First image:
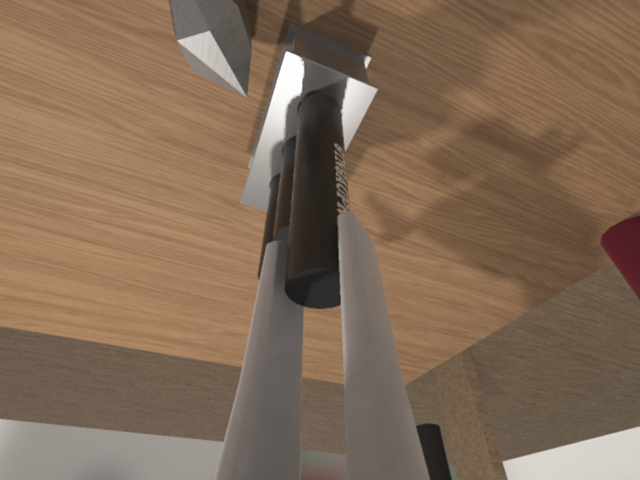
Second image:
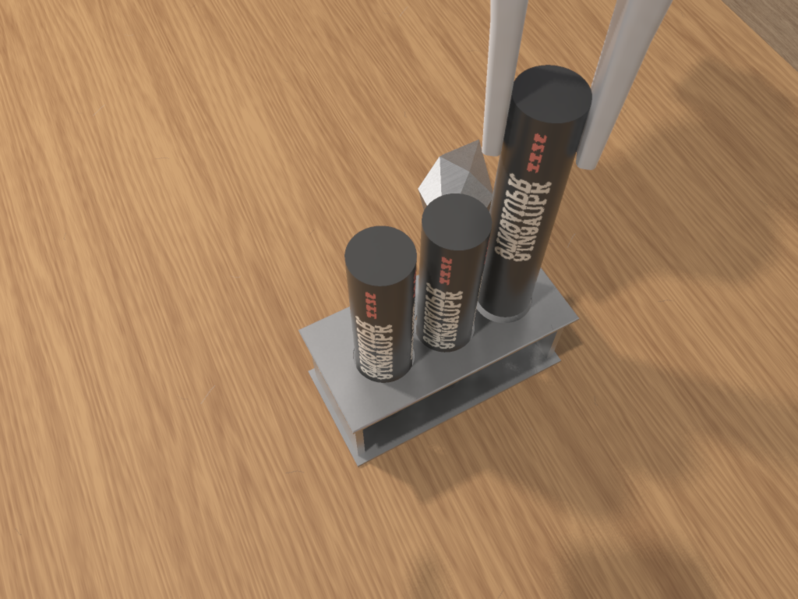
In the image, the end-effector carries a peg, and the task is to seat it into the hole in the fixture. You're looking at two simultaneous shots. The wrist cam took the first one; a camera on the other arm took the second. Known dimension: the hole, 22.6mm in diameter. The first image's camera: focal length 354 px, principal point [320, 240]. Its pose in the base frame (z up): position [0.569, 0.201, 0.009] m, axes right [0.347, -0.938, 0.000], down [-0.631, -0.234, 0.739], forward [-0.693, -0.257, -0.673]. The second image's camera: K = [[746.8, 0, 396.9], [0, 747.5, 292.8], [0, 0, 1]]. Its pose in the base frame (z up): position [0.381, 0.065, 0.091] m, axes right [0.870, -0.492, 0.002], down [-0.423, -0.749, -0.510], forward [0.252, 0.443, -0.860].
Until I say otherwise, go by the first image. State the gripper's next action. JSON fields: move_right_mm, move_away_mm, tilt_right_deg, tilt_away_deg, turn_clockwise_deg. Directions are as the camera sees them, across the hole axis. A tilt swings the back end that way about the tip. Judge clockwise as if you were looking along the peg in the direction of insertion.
{"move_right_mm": 0.1, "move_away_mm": 0.1, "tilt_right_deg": 0, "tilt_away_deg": 0, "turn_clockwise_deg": 0}
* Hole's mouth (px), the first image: [320, 111]
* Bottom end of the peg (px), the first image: [320, 114]
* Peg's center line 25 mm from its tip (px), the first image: [320, 143]
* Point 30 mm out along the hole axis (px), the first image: [320, 145]
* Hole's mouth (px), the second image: [502, 297]
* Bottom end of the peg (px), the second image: [503, 292]
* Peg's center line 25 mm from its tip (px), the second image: [512, 256]
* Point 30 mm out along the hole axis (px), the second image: [513, 253]
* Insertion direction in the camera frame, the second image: [0.00, 0.51, 0.86]
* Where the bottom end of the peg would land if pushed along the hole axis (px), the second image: [502, 296]
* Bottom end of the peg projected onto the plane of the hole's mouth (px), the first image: [320, 111]
